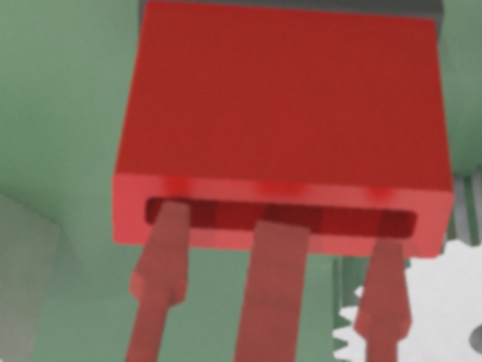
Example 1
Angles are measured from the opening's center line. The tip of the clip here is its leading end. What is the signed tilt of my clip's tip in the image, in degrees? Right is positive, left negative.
5°
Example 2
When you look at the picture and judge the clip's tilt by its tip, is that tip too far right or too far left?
The tip is too far right.
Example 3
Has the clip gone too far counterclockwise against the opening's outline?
No
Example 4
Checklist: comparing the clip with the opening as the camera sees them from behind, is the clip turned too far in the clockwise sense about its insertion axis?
Yes
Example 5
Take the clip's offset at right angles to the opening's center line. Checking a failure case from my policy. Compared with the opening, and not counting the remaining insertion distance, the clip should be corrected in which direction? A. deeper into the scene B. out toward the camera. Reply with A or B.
A
